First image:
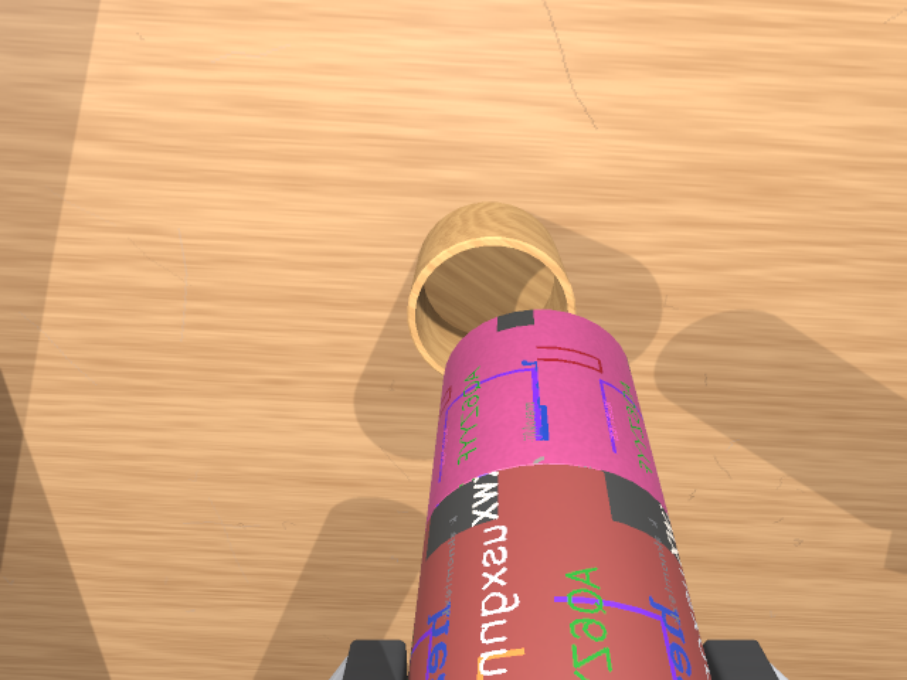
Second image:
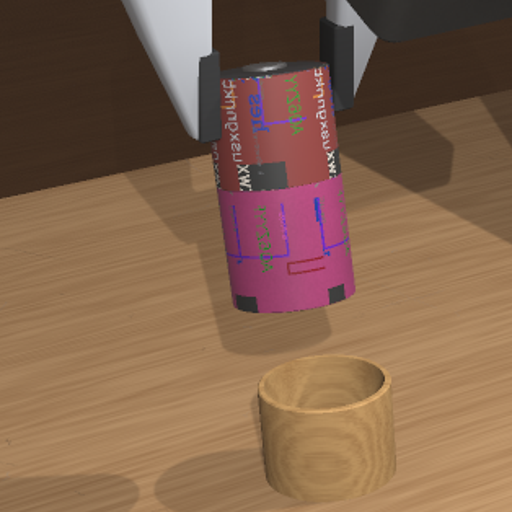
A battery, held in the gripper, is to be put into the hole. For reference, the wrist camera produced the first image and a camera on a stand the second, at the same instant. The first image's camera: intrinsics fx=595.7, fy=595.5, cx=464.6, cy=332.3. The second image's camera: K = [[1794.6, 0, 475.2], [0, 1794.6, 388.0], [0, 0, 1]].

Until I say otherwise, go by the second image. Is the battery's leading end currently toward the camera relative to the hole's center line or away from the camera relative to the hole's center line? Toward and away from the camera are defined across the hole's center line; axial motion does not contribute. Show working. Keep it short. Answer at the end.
The second image: leading end at (294, 298), hole at (324, 381)
The first image: leading end at (535, 383), hole at (491, 318)
Let g be the gap along the axis, d the offset away from the second image's camera, and s the offset to the right in the second image
s ≈ -6.1 mm
In the second image it looks 23.0 mm out along the axis: 0.9 g + 0.43 d = 23.0
In the first image it looks 12.2 mm out along the axis: 0.44 g + 0.75 d - 0.49 s = 12.2
Solving: g = 27.4 mm, d = -3.8 mm
=> toward
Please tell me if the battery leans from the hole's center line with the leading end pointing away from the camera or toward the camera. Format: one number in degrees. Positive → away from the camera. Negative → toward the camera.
-10
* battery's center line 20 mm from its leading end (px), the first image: (541, 472)
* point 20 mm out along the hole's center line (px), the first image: (494, 364)
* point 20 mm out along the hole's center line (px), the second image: (319, 315)
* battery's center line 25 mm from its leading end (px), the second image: (282, 206)
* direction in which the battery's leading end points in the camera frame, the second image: [0.10, 0.95, 0.28]
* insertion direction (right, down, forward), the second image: [0.03, 0.90, 0.43]
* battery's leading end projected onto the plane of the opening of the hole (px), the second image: (302, 389)
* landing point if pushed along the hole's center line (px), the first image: (523, 317)
